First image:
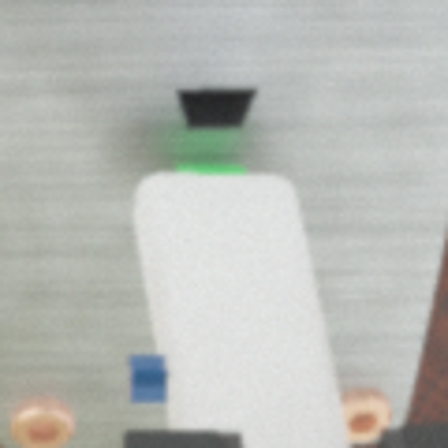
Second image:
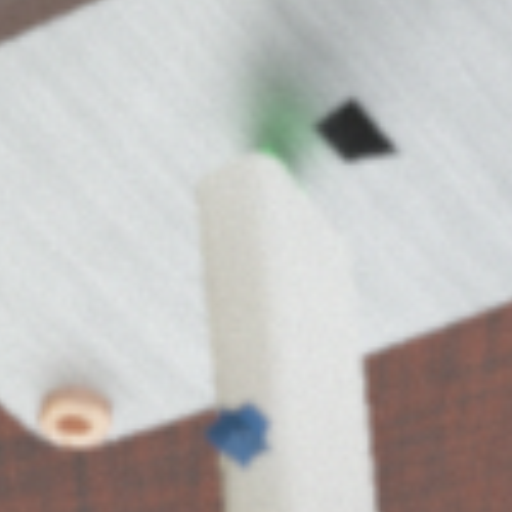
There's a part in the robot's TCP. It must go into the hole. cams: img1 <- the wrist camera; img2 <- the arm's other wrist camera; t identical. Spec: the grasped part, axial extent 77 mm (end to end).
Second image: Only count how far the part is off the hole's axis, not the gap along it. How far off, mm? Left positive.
6.3 mm

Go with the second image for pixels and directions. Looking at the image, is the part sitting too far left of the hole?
Yes

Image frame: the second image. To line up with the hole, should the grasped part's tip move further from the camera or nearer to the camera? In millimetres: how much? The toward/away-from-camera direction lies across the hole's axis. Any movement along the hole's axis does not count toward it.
Nearer, 3.6 mm

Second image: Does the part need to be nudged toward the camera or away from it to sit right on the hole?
Toward it

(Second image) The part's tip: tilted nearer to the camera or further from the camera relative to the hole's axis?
Further

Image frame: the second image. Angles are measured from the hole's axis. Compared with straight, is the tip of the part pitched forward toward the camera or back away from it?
The tip is pitched back away from the camera.
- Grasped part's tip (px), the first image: [209, 179]
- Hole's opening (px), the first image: [215, 109]
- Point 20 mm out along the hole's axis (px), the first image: [246, 248]
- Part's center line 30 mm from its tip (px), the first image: [247, 372]
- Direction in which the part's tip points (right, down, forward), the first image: [0.03, -0.48, 0.88]
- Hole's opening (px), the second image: [352, 135]
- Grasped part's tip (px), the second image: [268, 174]
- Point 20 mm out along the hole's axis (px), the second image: [353, 345]
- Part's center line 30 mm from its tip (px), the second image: [298, 479]
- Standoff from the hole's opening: 0.8 mm
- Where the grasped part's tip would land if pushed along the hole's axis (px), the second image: [268, 167]
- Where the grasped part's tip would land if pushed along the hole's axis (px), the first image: [208, 174]
